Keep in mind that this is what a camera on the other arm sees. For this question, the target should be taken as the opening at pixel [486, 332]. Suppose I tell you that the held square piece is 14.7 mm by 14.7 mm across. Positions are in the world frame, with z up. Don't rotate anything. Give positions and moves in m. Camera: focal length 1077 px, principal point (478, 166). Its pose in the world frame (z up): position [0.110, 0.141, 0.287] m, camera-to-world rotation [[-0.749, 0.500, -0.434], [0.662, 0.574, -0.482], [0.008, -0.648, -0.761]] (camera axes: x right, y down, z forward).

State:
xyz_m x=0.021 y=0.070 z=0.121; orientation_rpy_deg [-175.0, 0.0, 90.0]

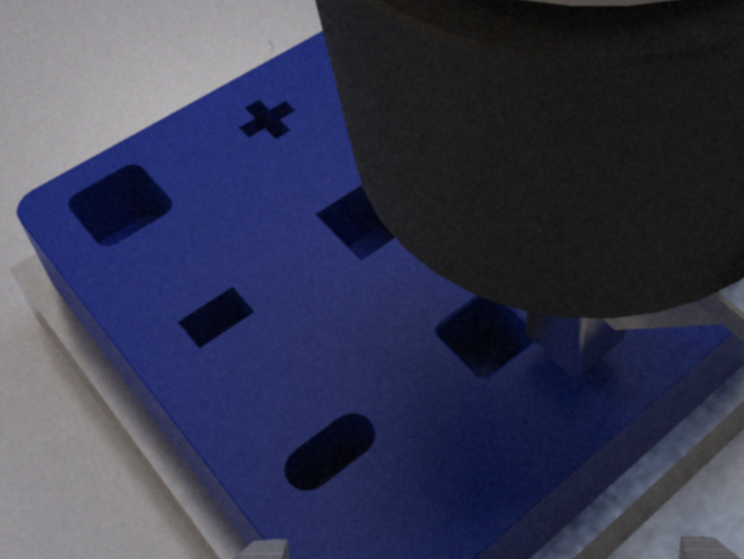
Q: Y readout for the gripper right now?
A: 0.070 m
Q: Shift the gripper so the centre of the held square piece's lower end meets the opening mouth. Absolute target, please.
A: x=0.031 y=0.055 z=0.114
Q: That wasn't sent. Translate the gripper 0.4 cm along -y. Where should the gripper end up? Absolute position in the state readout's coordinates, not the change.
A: x=0.021 y=0.066 z=0.121
